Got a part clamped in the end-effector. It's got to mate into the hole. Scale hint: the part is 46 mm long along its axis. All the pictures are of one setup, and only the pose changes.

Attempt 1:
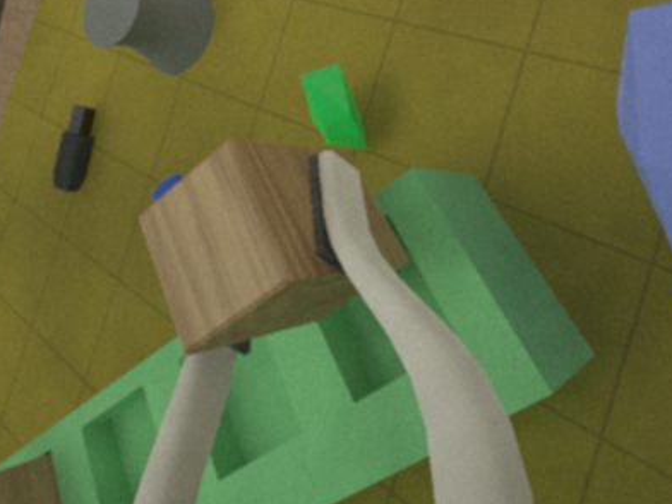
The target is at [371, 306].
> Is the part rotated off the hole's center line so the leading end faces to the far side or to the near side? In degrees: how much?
0°

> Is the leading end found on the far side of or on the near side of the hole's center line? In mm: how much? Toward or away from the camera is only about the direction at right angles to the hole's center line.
5 mm to the far side
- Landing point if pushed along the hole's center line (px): [338, 235]

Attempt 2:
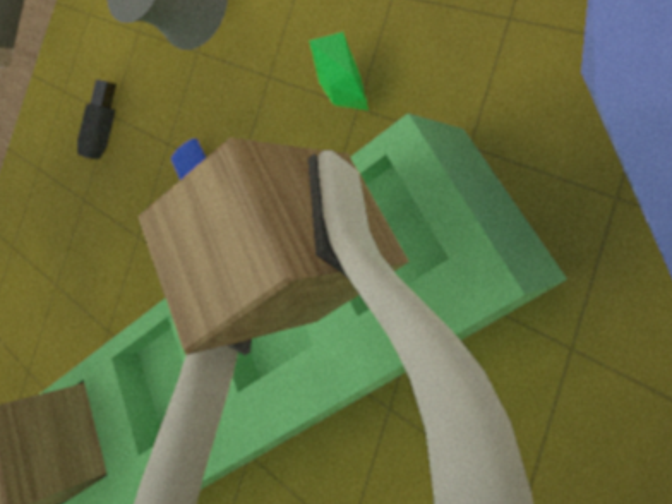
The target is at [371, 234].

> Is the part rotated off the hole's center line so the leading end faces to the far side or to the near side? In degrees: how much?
0°

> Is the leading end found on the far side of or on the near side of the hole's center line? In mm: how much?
0 mm
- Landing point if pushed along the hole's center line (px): [371, 234]

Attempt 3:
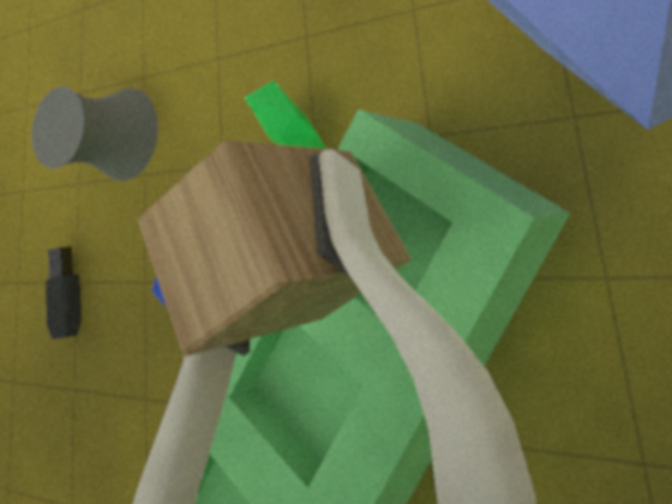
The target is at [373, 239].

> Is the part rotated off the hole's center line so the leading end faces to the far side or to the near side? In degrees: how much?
4° to the near side

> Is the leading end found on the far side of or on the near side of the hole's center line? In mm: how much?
3 mm to the far side
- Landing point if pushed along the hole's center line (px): [362, 231]

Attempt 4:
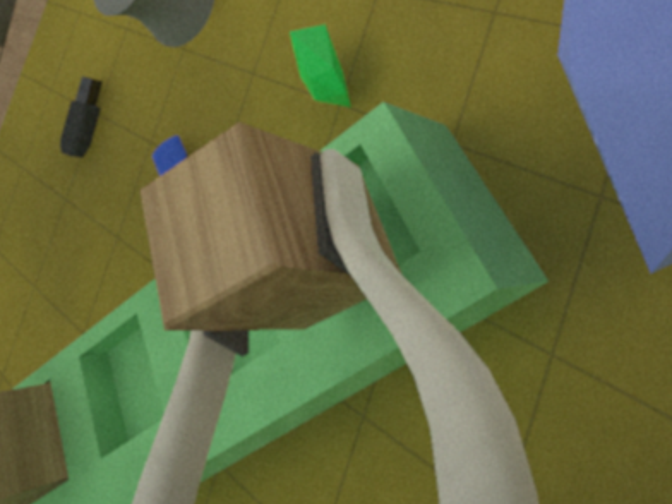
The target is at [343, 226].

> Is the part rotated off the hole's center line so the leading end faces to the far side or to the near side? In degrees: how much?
1° to the near side

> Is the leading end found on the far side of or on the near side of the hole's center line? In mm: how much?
3 mm to the near side
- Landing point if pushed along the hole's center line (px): [352, 246]

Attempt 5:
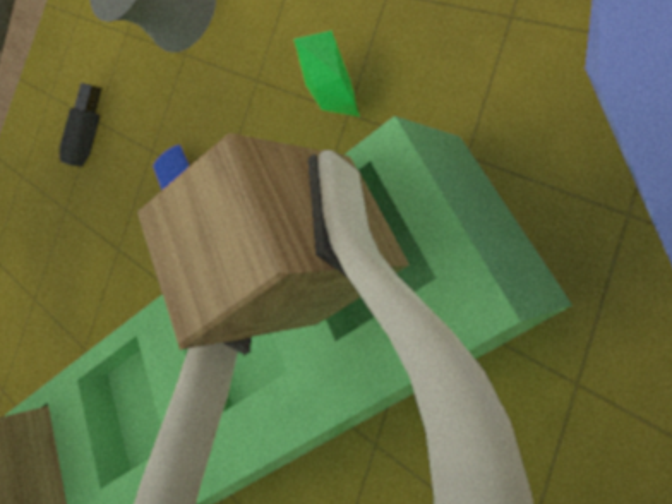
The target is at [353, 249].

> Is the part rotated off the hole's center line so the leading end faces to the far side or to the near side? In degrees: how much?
0°

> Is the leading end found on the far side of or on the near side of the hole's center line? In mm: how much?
3 mm to the far side
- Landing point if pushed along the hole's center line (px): [340, 239]
